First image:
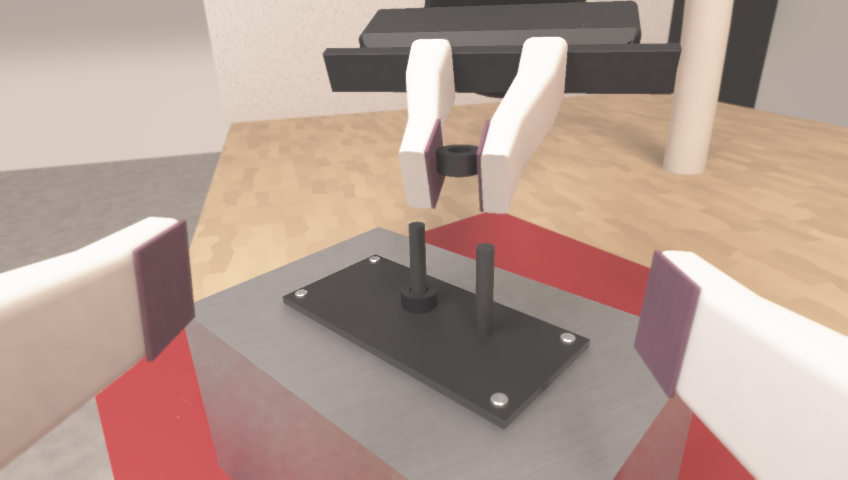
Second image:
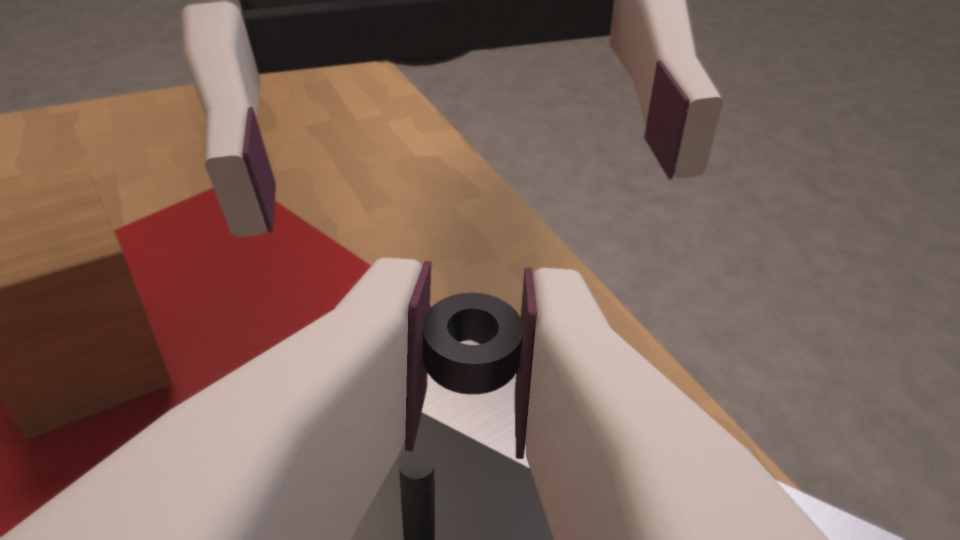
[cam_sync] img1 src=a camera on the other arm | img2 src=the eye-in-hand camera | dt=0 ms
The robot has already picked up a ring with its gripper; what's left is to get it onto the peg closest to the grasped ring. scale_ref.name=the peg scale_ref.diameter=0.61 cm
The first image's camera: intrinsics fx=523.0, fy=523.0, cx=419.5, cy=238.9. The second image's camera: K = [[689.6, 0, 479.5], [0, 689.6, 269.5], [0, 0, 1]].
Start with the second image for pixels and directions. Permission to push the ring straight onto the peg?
No. Move the ring 9 mm to the left. Then slide it straight on.
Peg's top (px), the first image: [485, 246]
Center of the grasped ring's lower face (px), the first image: [459, 170]
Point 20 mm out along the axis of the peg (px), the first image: [486, 188]
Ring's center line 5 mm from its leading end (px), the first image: [459, 155]
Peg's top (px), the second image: [416, 463]
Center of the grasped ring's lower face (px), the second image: [471, 358]
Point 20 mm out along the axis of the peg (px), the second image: [414, 385]
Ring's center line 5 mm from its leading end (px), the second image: [472, 334]
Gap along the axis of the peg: 26 mm
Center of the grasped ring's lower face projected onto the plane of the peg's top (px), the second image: [466, 460]
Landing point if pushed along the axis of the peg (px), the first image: [459, 246]
